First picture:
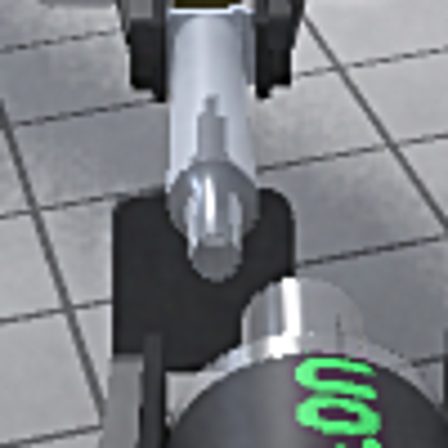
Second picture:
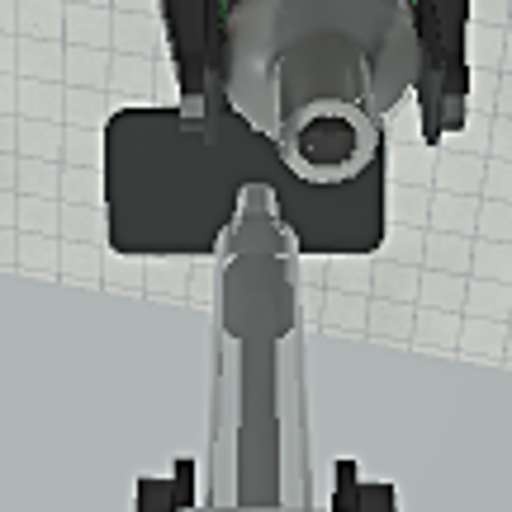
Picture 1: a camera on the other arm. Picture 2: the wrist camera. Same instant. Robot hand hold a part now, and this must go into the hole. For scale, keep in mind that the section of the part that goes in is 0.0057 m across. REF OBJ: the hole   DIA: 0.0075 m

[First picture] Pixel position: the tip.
(215, 257)
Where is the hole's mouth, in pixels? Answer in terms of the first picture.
(302, 329)
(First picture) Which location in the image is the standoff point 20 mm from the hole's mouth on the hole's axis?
(296, 219)
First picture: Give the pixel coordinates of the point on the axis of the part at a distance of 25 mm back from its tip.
(212, 181)
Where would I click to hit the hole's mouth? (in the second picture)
(326, 141)
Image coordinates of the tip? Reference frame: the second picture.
(256, 199)
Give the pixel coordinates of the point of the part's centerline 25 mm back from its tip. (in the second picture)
(257, 277)
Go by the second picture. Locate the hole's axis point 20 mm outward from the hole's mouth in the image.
(335, 236)
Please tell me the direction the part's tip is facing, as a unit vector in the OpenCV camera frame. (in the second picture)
[0.07, -0.38, 0.92]
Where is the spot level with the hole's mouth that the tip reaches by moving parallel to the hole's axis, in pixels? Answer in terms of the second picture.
(256, 187)
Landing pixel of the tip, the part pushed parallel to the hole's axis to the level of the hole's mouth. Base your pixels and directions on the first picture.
(215, 272)
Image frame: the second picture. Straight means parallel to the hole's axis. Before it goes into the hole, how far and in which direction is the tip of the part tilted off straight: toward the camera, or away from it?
14° away from the camera
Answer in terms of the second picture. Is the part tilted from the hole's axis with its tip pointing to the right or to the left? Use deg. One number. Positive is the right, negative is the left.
0
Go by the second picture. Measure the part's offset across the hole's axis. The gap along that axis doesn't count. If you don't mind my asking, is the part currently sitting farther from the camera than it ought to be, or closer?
farther
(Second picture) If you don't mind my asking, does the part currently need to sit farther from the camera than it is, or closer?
closer
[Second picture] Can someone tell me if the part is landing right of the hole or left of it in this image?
It's landing left of it.
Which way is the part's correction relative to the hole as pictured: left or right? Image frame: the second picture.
Right
